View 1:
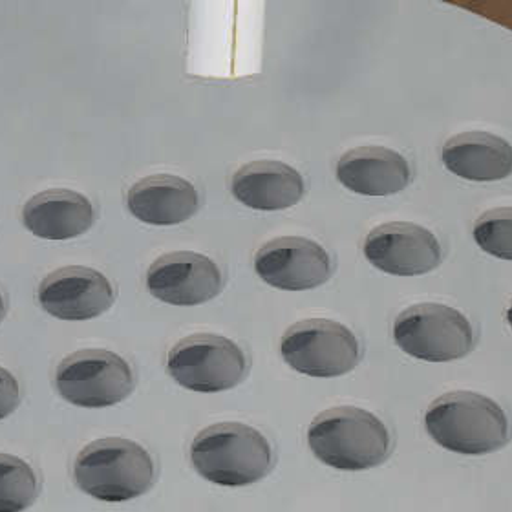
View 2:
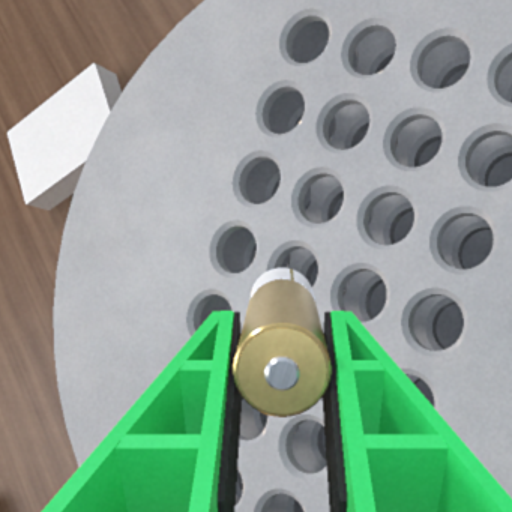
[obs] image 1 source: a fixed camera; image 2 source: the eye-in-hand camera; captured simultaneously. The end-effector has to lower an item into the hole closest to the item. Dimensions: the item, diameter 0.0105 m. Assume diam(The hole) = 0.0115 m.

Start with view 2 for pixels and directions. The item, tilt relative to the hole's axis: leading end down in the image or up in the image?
up

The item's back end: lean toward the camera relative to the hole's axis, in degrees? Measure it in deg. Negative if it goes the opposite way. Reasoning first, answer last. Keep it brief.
Leading end at [282, 298]
30 mm back along its center line: [282, 340]
If it were straight, that would be at [169, 275]
The difference has a component of 102.5 px toward the camera
At about 6.44 px/mm, that's 102.5 / 6.44 = 15.9 mm
Its back end leans asin(15.9 / 30) = 32° that way, so its leading end points away from the camera
=> 32

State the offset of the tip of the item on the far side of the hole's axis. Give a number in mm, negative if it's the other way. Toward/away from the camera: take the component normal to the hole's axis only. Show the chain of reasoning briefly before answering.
View 2: leading end at [282, 298], hole at [359, 294]
View 1: leading end at [222, 73], hole at [183, 272]
Let g be the gap along the axis, d the offset away from view 2's camera, and s the offset downward in view 2
s ≈ 4.0 mm
In view 2 it looks 12.2 mm out along the axis: 0.41 g + 0.91 d - 0.03 s = 12.2
In view 1 it looks 27.7 mm out along the axis: 0.67 g - 0.69 d + 0.28 s = 27.7
Solving: g = 36.6 mm, d = -3.0 mm
=> -3.0

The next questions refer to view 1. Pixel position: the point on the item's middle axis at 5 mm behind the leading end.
[224, 36]

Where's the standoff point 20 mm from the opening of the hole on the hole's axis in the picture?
[193, 180]

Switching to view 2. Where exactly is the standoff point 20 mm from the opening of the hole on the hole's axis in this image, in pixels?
[316, 283]

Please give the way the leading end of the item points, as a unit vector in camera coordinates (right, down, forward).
[0.00, -0.15, 0.99]

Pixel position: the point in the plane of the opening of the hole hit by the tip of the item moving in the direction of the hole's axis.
[368, 316]

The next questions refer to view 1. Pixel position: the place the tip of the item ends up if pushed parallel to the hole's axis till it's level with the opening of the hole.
[202, 253]
